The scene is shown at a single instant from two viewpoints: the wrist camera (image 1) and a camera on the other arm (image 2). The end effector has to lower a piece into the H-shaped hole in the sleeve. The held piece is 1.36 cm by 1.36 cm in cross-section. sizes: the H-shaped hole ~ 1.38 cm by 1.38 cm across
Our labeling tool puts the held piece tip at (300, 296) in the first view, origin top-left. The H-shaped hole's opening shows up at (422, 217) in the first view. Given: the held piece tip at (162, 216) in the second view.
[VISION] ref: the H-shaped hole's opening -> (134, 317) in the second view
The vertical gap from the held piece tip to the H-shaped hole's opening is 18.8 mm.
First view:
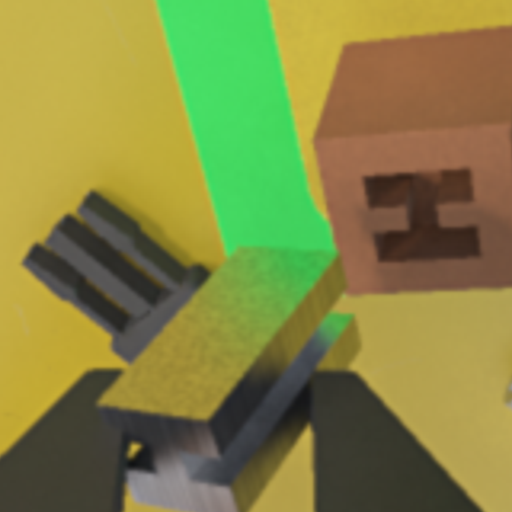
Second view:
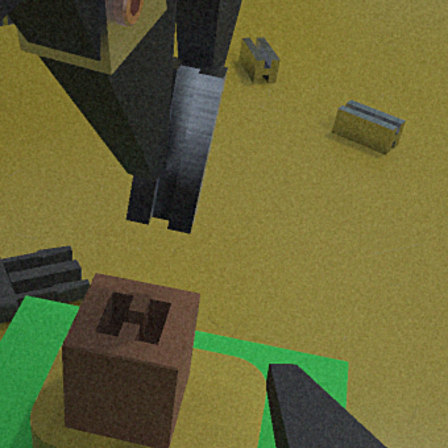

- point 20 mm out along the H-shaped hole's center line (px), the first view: (406, 312)
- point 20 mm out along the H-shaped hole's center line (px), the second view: (138, 244)
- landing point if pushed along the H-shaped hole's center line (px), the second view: (156, 283)
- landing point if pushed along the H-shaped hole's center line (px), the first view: (325, 209)
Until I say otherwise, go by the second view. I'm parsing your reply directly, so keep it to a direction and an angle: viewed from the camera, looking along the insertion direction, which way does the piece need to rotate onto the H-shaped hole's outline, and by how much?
clockwise 3°
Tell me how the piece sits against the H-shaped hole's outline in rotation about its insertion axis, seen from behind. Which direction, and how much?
Counterclockwise, 3 degrees
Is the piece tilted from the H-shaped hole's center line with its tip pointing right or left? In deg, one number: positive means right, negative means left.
-6
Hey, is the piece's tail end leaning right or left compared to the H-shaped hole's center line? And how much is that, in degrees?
right, 6°
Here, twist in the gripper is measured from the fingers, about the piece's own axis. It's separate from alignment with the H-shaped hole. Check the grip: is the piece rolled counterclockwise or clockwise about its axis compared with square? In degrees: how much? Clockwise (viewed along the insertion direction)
counterclockwise, 16°
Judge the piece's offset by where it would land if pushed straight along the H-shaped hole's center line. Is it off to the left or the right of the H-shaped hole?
right
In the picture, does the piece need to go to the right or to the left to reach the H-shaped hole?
It needs to go to the left.
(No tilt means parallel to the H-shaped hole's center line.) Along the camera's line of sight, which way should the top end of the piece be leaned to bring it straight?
Toward the camera
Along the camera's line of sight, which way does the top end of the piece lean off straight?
Away from the camera
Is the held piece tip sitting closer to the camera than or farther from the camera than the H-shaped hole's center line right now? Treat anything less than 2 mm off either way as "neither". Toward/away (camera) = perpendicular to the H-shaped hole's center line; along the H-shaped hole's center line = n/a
farther
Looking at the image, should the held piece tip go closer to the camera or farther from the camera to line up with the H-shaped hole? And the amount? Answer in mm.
closer, 11.9 mm
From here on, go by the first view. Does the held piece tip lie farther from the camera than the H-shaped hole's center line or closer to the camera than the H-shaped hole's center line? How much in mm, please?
farther, 2.1 mm
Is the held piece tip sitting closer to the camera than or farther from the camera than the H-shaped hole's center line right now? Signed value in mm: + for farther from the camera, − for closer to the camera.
2.1
